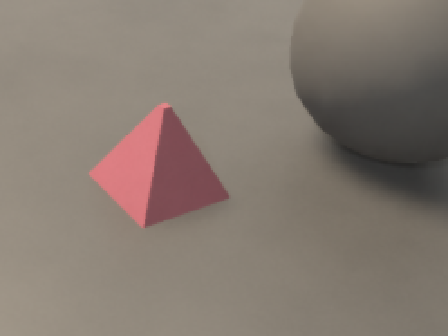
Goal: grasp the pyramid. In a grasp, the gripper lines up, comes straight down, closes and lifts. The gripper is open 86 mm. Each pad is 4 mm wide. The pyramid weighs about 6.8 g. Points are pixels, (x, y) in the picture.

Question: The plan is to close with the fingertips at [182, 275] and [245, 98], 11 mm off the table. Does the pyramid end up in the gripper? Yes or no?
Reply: No
